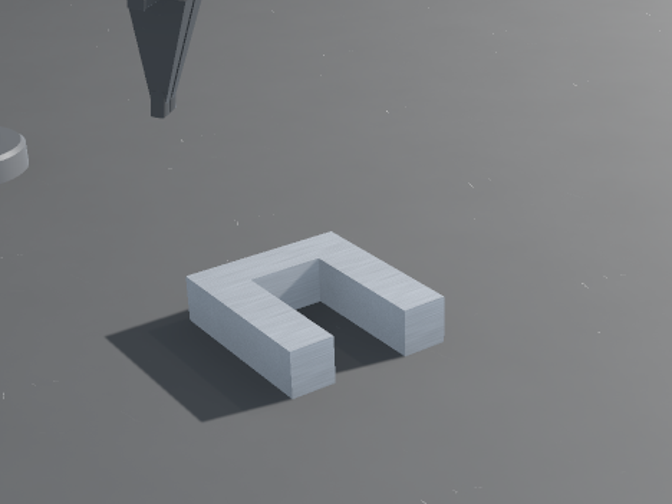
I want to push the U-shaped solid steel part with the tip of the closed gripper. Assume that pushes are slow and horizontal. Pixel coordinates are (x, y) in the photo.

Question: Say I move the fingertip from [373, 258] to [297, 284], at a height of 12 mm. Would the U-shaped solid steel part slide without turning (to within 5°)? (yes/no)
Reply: no
